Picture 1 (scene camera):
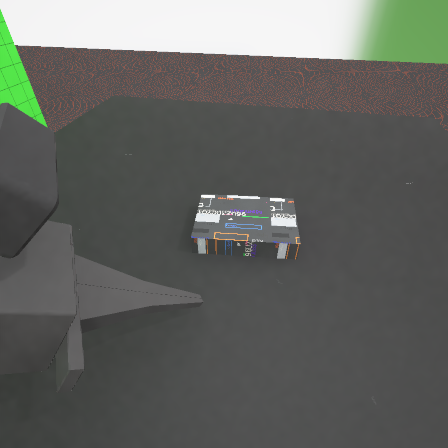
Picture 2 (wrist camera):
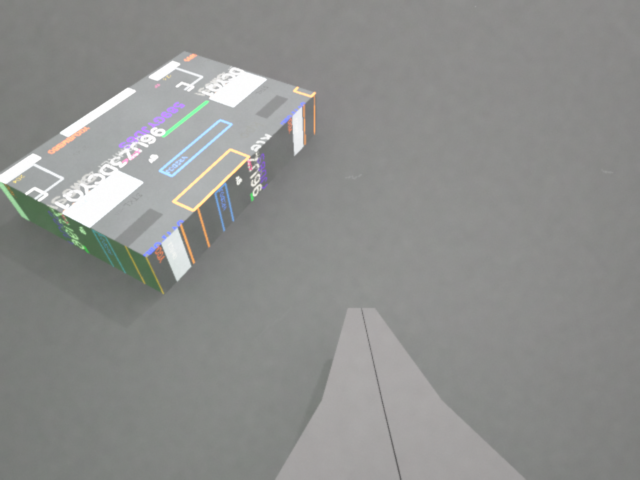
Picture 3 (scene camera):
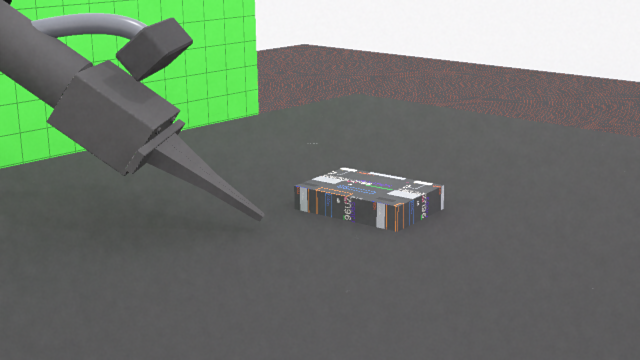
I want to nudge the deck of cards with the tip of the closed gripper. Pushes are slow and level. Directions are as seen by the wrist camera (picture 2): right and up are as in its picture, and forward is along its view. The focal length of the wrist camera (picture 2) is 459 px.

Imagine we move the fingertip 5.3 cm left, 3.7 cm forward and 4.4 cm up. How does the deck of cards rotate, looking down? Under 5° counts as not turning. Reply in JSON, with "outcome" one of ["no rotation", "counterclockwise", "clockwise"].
{"outcome": "no rotation"}
